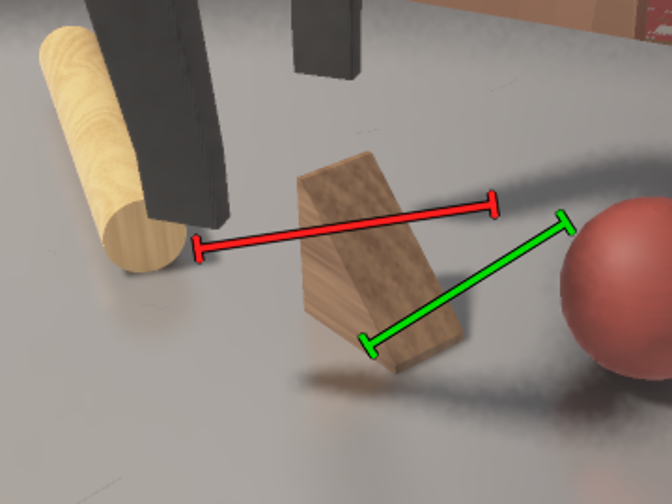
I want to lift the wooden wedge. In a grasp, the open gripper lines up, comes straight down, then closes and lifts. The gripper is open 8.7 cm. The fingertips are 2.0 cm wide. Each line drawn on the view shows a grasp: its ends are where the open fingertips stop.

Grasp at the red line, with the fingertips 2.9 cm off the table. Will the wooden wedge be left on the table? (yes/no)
no
